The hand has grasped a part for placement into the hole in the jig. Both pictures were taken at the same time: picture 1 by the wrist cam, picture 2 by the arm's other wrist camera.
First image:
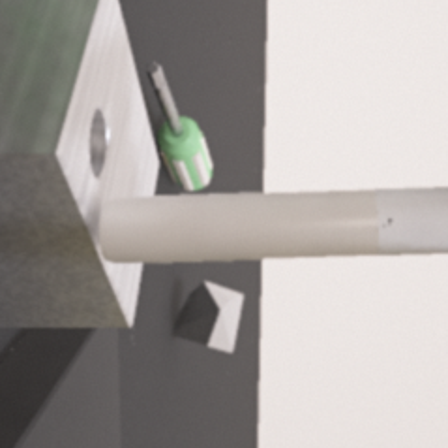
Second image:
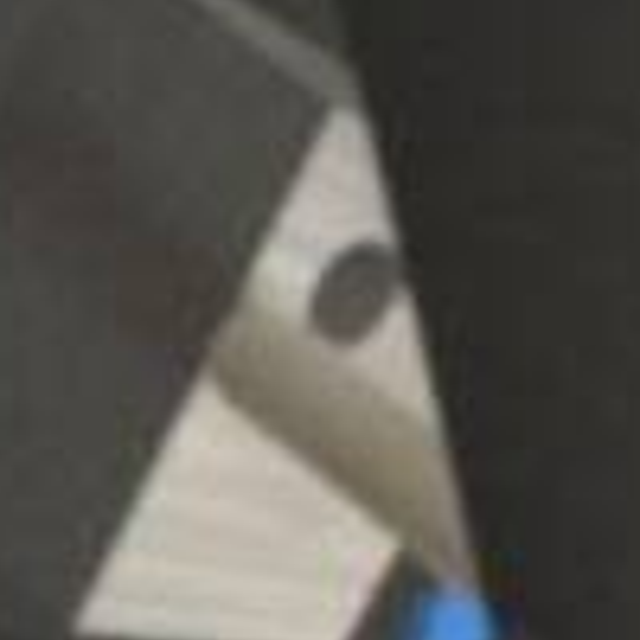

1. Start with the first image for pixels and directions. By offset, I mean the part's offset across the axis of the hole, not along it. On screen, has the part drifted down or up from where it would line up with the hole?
Down
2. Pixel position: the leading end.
x=107, y=230
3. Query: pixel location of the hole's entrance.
x=100, y=143
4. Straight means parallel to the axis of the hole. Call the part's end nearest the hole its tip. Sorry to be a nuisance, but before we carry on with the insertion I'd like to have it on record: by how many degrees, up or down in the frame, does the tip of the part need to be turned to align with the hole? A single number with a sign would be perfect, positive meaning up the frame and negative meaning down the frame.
+2°
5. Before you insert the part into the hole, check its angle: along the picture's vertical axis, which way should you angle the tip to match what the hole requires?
Up
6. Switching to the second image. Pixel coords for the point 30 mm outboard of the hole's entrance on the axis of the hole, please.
x=635, y=523
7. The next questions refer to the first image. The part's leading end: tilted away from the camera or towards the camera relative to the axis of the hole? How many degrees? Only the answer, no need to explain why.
away, 1 degree
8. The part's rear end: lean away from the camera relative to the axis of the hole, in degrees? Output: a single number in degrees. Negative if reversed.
-1
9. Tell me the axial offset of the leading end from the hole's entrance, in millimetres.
1.2 mm
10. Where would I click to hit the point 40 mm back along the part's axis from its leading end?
x=428, y=220
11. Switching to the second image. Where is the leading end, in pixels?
x=249, y=354
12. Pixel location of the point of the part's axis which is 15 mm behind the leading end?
x=393, y=466
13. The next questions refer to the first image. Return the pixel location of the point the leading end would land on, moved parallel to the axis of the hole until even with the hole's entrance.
x=98, y=230
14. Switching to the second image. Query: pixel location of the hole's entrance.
x=357, y=297
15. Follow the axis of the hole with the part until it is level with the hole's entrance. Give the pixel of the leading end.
x=238, y=345
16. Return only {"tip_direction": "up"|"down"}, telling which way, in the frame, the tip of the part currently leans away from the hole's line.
{"tip_direction": "down"}
